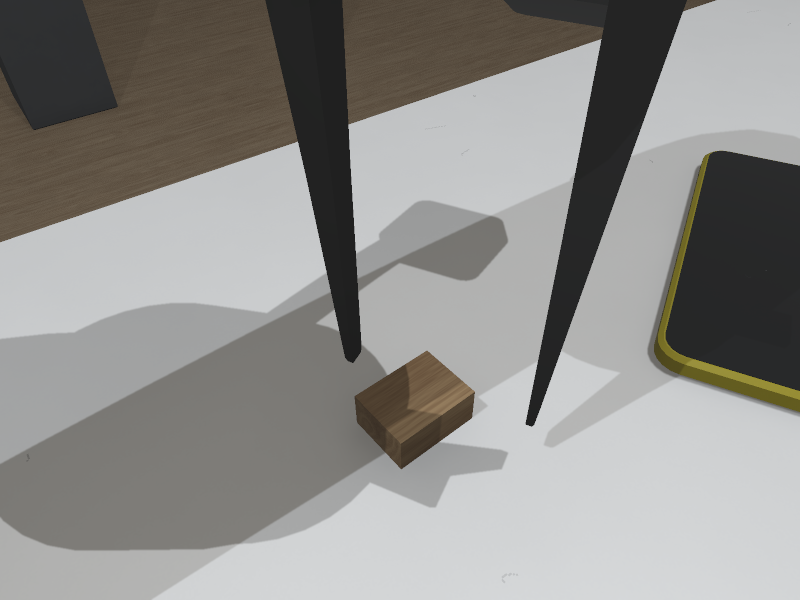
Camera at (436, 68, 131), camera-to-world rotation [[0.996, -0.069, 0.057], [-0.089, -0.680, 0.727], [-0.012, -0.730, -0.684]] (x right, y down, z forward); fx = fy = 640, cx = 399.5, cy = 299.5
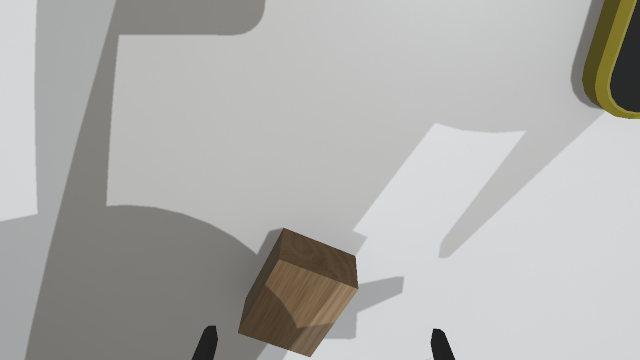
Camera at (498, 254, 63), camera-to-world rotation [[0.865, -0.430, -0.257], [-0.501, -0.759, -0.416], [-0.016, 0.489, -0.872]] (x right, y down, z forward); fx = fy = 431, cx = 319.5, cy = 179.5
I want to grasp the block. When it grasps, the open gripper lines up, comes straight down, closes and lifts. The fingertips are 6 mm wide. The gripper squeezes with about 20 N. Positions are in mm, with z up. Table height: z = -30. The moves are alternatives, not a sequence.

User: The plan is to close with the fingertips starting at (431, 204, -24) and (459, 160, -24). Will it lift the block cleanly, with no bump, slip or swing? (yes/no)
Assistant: yes

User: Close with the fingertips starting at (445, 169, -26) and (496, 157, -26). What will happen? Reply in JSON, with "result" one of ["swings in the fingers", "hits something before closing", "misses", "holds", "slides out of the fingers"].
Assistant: {"result": "hits something before closing"}

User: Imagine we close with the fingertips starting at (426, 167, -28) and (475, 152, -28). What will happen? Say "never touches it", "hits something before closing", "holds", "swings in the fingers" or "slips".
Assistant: never touches it

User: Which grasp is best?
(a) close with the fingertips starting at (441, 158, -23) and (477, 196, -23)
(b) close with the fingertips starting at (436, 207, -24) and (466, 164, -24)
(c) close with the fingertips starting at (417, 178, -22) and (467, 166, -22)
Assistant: (b)

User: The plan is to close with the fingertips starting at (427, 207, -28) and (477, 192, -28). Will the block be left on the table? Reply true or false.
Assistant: true

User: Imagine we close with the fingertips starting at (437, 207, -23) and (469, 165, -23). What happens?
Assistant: It's held firmly, and lifts cleanly.

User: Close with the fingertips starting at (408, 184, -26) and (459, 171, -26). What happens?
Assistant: It slips out as the fingers close.
